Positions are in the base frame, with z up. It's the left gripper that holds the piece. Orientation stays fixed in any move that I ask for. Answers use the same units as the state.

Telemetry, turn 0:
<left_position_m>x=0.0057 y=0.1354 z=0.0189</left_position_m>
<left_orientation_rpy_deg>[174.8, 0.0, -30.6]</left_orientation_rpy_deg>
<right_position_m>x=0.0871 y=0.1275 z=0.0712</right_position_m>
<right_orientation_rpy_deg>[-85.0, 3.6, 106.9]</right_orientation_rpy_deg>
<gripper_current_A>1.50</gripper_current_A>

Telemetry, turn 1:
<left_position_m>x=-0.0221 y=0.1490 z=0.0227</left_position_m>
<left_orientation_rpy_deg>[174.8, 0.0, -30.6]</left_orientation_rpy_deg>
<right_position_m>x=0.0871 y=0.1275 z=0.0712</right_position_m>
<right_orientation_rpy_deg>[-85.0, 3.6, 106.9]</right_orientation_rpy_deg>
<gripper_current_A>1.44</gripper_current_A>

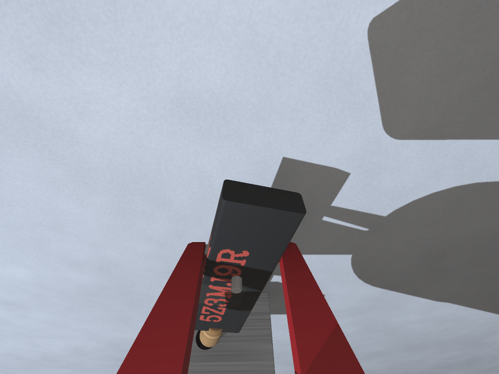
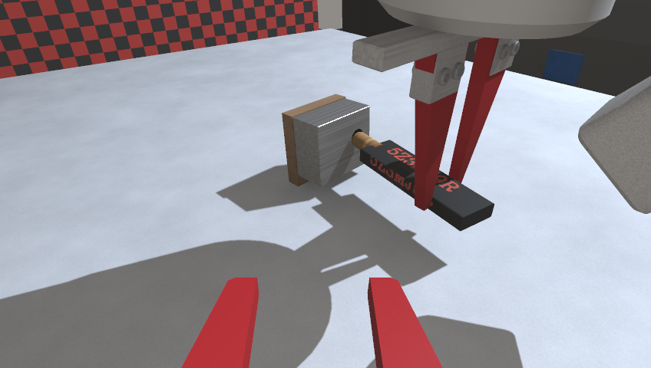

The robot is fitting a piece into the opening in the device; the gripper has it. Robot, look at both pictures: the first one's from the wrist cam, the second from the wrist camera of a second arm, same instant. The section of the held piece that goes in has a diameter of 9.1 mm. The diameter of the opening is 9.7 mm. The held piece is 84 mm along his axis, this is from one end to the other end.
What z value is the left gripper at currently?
0.0227 m

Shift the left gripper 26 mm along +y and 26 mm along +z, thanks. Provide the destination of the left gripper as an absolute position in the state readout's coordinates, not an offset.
x=-0.0221 y=0.1750 z=0.0487

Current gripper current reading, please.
1.44 A
